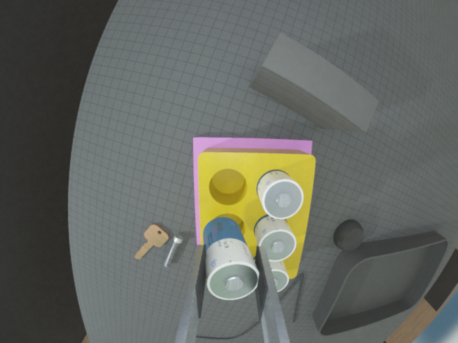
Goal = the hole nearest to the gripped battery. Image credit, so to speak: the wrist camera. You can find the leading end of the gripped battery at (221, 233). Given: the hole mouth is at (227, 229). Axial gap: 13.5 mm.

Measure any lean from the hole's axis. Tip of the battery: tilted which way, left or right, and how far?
9° to the left

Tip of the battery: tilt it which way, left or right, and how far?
9° to the right

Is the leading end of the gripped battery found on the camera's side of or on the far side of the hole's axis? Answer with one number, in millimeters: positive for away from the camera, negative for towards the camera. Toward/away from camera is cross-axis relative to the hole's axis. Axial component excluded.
-4

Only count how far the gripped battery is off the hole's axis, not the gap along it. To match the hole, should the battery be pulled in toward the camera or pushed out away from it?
Pushed out

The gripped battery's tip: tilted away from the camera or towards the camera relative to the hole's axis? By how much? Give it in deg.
Away, 1°

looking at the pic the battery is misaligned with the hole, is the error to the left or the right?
to the left

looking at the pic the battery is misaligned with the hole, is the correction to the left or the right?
to the right
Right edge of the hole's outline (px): (245, 230)
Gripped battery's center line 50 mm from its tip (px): (234, 282)
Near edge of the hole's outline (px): (228, 213)
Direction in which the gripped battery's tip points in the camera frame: [-0.15, -0.21, 0.97]
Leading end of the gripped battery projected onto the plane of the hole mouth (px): (222, 224)
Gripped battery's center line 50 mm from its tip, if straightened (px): (218, 284)
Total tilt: 9°
